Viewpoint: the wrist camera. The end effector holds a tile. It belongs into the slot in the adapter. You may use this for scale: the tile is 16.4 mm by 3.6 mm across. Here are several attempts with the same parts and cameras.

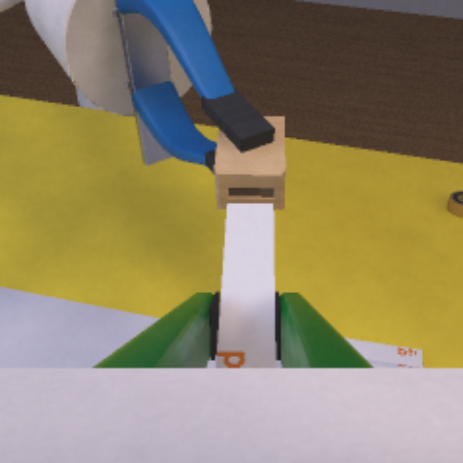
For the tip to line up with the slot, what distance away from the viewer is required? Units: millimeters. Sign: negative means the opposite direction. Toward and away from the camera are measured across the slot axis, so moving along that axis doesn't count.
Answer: 0
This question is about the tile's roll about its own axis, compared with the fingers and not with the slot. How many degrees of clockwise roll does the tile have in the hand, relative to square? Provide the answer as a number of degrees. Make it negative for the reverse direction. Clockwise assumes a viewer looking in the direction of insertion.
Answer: 0.0
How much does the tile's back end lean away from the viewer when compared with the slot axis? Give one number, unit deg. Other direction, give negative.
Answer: 0.0
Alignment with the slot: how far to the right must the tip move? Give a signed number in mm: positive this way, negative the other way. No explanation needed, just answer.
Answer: 0
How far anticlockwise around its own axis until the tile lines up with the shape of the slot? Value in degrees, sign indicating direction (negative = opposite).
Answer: 0.0

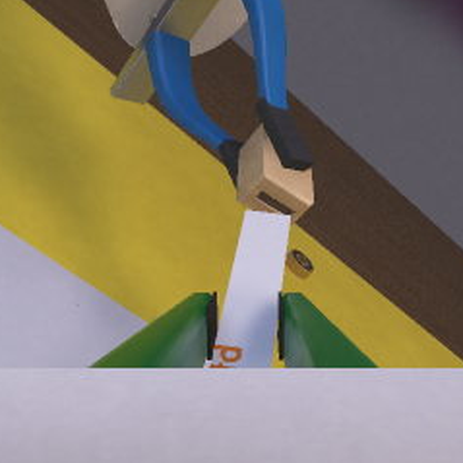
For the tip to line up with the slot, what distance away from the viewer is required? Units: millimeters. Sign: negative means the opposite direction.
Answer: 10
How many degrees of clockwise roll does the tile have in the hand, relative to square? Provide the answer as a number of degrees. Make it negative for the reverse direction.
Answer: 4.1
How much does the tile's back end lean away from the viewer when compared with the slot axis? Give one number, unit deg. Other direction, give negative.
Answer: -4.7
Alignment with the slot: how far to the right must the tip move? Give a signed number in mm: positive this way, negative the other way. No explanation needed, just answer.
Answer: 3
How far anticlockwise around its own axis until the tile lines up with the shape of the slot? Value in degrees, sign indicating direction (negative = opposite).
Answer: -33.3

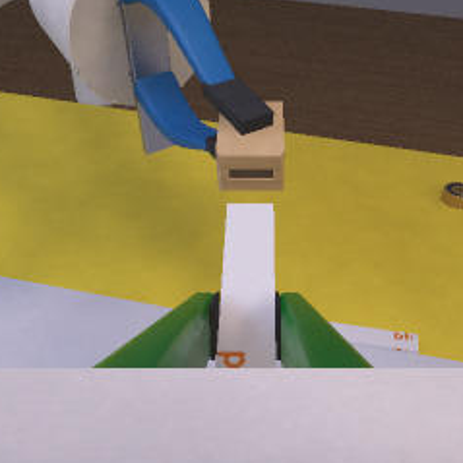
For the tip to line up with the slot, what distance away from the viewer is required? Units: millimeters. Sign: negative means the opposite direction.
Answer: 0
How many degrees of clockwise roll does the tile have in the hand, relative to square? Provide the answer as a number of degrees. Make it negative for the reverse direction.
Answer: 0.0
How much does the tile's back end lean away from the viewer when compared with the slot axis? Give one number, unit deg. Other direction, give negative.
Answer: 0.0
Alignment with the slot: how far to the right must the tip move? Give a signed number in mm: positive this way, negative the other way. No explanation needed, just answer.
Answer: 0
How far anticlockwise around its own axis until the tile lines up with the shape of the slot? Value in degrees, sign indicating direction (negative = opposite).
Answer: 0.0

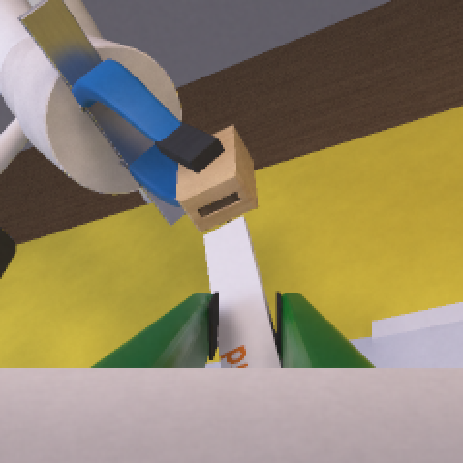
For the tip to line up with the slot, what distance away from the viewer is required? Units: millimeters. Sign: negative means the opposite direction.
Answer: -4
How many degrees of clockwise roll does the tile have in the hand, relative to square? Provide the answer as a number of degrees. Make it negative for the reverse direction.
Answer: -25.4
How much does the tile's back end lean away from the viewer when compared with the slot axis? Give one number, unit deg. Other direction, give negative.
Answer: -5.8
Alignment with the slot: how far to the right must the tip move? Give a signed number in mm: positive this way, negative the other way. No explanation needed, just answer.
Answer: -2
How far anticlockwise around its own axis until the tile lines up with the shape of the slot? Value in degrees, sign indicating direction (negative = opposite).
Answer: 0.8

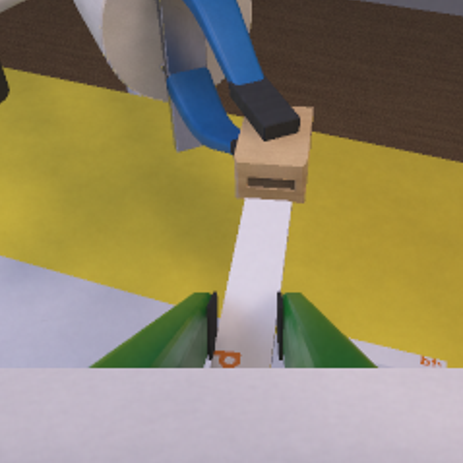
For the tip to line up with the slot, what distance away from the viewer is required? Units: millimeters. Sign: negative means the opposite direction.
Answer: -4
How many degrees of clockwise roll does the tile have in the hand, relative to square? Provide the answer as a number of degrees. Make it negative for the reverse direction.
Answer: -0.3
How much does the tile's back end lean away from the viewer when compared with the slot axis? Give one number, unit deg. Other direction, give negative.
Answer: 2.1
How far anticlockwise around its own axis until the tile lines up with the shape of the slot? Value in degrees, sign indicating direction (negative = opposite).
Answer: 0.0

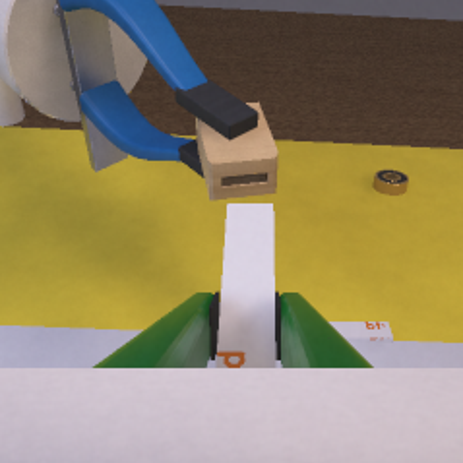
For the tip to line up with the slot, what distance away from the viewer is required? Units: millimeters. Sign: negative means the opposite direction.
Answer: -4
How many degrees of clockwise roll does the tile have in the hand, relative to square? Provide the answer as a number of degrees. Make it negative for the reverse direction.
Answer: 0.0
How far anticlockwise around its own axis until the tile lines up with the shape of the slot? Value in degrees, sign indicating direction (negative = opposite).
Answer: -1.6

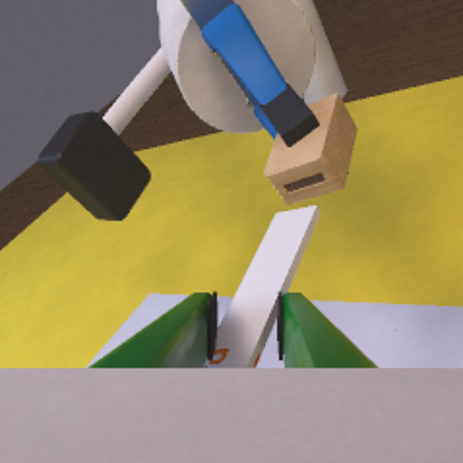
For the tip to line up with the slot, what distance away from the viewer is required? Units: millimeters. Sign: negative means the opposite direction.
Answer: 3
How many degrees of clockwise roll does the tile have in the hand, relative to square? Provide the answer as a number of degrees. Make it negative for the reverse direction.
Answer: -26.0
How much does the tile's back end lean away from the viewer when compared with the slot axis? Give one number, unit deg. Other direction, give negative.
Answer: -6.4
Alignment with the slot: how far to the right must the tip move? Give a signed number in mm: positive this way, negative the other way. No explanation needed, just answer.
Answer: -1
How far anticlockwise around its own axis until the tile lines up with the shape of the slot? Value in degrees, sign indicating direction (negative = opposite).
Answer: 5.0

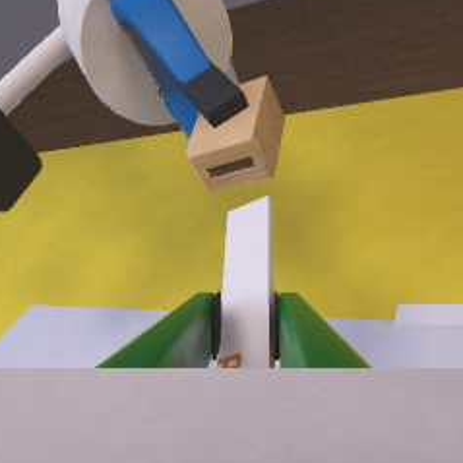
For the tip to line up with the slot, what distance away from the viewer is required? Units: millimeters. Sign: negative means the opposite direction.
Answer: -13
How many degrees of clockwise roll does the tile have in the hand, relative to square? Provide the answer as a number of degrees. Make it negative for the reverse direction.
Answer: -27.3
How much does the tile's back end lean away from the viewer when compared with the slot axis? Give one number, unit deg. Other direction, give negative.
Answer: -3.9
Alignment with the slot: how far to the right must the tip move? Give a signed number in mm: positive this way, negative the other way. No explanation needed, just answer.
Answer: -10
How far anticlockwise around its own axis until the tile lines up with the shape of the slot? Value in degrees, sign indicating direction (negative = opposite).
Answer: -4.6
